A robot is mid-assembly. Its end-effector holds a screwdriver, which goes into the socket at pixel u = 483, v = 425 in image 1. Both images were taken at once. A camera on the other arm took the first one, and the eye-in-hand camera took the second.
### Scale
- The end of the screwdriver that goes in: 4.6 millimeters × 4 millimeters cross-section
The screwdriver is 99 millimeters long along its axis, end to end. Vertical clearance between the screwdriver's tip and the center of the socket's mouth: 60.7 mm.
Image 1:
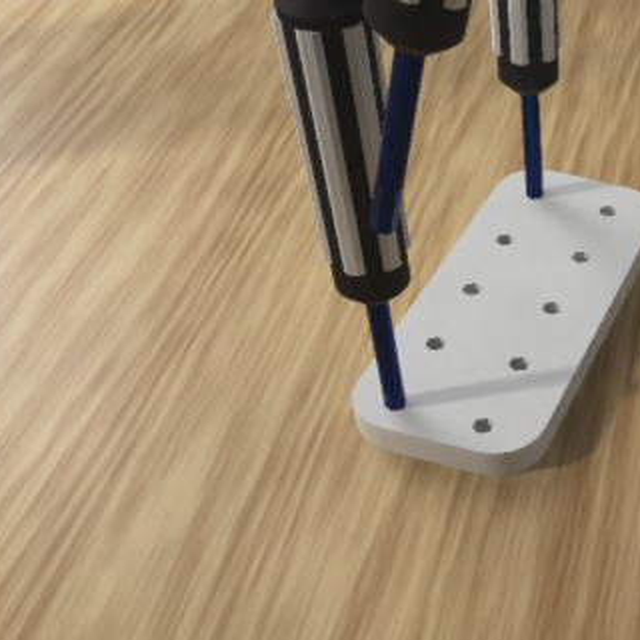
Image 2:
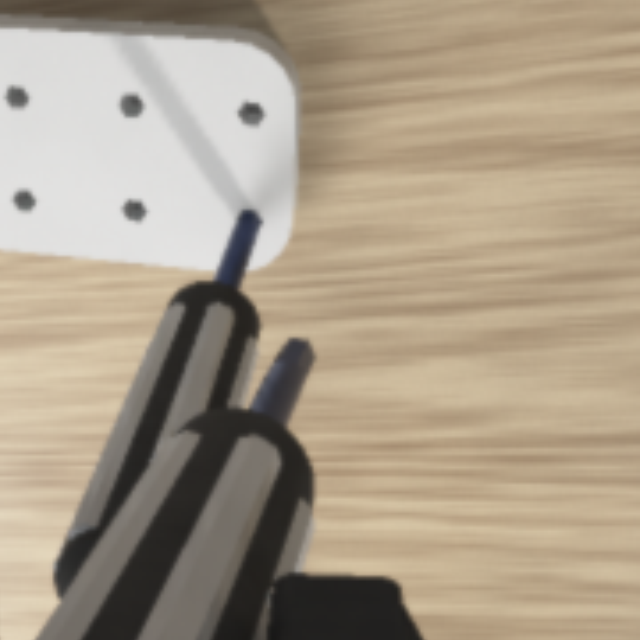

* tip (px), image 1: (382, 227)
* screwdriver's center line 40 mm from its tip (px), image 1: (415, 17)
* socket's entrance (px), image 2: (251, 114)
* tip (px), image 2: (297, 352)
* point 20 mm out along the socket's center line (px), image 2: (230, 162)
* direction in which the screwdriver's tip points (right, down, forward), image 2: [0.26, -0.17, 0.95]
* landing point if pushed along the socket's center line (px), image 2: (343, 156)
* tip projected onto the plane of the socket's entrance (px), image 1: (423, 469)
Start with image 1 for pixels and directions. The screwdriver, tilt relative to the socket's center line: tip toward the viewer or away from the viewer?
away
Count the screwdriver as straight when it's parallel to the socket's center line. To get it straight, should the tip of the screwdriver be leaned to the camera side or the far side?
Lean it 6° to the camera side.
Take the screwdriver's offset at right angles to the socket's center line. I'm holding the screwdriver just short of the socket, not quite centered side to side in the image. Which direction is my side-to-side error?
Leftward.
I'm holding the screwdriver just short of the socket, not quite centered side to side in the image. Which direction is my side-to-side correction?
Rightward.
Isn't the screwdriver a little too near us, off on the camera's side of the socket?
Yes
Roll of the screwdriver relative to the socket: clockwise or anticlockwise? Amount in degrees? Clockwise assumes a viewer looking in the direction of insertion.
Hard to tell from this view: probably between 29 degrees clockwise and 2 degrees anticlockwise. I'd look again from closer, or from another side.
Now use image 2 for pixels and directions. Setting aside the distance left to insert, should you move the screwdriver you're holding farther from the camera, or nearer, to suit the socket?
Nearer
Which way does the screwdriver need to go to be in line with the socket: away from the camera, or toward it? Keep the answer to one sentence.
It needs to go toward the camera.
